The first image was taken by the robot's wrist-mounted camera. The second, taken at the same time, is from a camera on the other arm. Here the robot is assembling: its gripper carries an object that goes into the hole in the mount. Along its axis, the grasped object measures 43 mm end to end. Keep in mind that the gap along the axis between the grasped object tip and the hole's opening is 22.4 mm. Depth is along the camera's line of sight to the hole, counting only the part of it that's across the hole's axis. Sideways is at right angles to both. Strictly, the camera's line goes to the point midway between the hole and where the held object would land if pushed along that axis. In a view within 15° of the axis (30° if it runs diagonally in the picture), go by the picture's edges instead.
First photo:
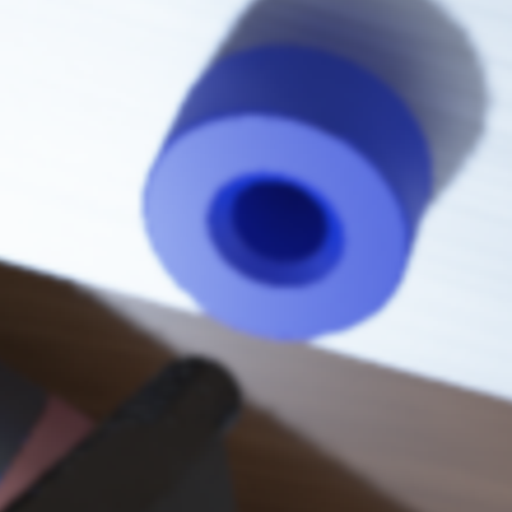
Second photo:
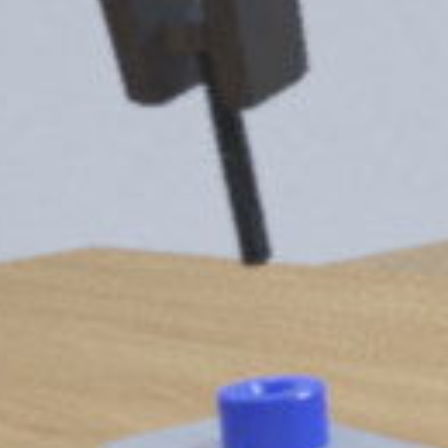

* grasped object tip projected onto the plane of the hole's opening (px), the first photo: [269, 224]
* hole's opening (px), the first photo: [276, 231]

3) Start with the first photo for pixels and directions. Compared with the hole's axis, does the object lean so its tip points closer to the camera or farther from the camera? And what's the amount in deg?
farther, 11 degrees

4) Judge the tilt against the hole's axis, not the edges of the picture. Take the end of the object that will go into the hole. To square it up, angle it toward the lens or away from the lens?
Toward the lens
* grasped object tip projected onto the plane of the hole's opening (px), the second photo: [270, 388]
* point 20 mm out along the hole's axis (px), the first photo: [216, 381]
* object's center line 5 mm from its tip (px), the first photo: [175, 418]

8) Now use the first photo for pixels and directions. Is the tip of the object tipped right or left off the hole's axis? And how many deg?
right, 11 degrees

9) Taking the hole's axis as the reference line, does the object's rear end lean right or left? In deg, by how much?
left, 11 degrees
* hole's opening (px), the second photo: [270, 387]
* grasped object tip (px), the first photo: [201, 393]
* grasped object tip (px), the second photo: [257, 261]
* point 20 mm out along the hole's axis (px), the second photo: [259, 274]
